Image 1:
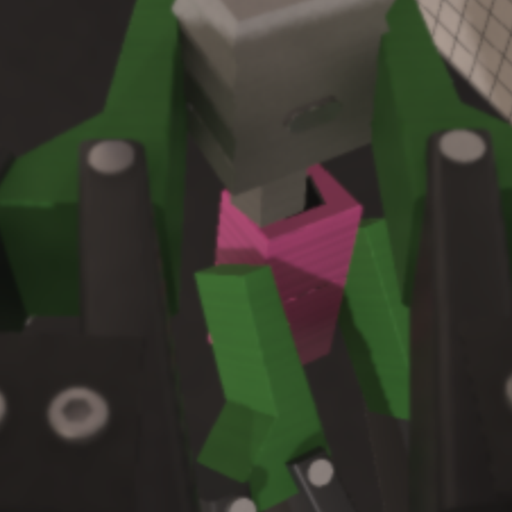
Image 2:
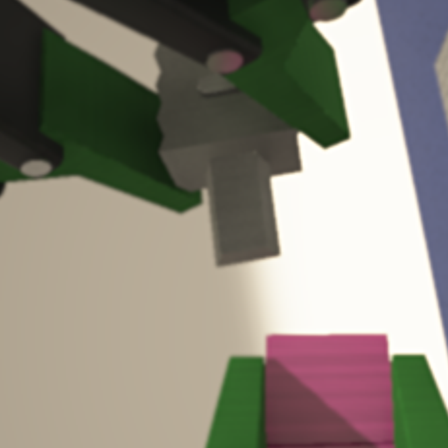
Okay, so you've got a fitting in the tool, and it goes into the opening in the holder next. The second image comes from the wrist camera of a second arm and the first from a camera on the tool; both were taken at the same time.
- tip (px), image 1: [271, 205]
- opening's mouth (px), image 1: [293, 197]
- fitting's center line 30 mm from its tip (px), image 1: [278, 51]
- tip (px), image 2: [246, 256]
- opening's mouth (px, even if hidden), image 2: [326, 344]
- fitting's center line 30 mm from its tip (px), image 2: [227, 92]
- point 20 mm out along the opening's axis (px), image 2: [324, 232]
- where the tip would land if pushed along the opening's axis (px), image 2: [245, 328]
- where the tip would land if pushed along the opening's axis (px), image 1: [264, 260]

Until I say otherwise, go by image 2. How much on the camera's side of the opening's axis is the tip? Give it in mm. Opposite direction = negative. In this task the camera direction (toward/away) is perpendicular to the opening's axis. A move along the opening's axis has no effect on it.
+9.9

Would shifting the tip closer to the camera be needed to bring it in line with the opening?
no

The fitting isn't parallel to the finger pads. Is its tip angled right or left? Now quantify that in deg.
left, 2 deg

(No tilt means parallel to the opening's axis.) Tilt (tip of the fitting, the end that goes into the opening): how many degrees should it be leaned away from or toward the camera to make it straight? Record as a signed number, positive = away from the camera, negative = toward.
-3°

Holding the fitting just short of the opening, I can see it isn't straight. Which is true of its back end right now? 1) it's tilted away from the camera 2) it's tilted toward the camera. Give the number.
2

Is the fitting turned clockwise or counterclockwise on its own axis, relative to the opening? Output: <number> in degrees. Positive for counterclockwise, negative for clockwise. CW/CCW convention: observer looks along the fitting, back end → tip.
-3

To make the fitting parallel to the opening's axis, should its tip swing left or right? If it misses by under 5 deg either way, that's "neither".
left

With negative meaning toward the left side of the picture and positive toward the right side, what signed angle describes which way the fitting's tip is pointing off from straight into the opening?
+8°
